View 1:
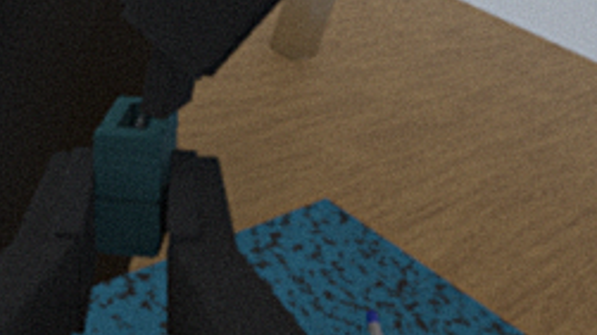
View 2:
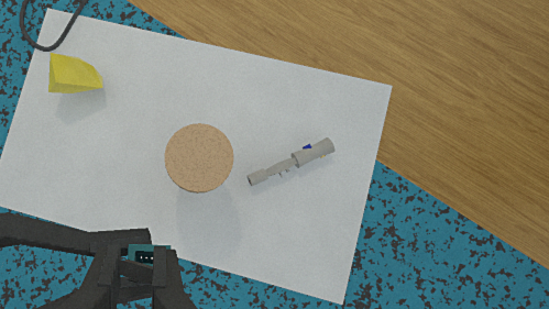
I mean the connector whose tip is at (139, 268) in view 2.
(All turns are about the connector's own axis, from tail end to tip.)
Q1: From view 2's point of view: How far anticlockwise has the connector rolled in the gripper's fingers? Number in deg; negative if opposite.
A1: -14.3
